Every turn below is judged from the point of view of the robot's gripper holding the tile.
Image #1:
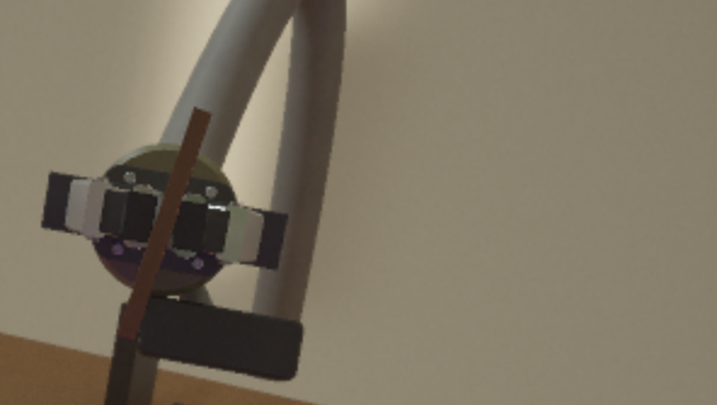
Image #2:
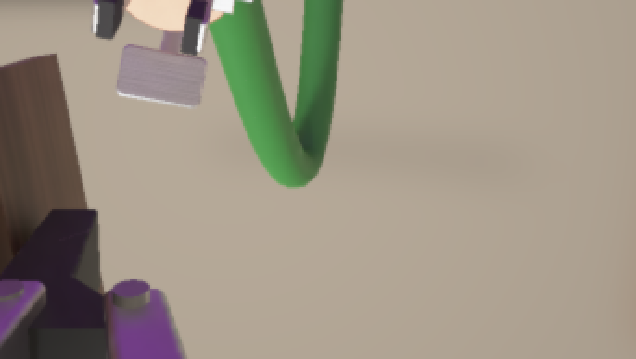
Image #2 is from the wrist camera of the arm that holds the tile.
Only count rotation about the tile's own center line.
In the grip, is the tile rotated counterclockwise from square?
Yes
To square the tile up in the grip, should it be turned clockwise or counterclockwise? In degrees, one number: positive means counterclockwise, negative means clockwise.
-9
